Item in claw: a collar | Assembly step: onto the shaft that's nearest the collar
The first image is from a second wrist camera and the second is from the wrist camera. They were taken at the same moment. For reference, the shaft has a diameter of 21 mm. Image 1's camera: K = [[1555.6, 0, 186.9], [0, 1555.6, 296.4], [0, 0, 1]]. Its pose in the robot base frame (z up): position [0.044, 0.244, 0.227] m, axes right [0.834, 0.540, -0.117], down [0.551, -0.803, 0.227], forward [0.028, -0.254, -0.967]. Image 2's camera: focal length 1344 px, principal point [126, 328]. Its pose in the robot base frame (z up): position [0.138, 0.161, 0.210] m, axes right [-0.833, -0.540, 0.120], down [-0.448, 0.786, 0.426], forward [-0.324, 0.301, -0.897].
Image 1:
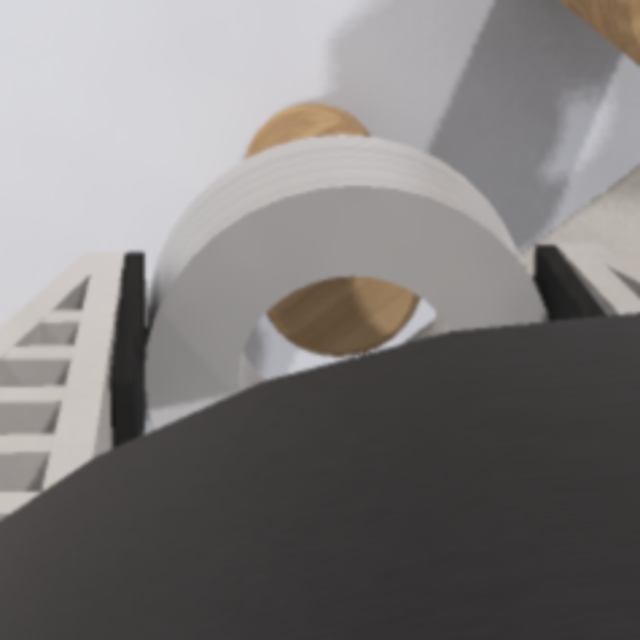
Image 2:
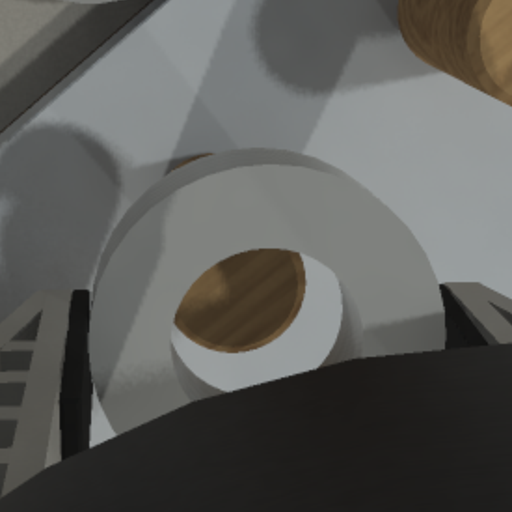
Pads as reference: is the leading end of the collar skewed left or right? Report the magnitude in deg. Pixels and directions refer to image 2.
0 degrees
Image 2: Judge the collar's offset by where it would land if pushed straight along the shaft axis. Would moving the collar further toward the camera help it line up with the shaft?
Yes
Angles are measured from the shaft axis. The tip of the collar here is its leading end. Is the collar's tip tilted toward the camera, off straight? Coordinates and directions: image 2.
No.
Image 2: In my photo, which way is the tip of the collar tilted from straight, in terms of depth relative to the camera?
Away from the camera
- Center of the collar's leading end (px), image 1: [335, 312]
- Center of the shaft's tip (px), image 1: [342, 285]
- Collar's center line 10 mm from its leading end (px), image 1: [342, 349]
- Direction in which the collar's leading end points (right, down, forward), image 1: [0.00, -0.41, 0.91]
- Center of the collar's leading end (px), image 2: [254, 311]
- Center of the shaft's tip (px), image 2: [234, 286]
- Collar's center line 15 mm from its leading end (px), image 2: [265, 339]
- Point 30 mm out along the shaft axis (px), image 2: [253, 352]
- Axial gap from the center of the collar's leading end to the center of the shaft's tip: 11 mm
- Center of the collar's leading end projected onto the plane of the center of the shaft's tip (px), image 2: [247, 290]
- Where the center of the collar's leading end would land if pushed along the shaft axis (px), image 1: [327, 281]
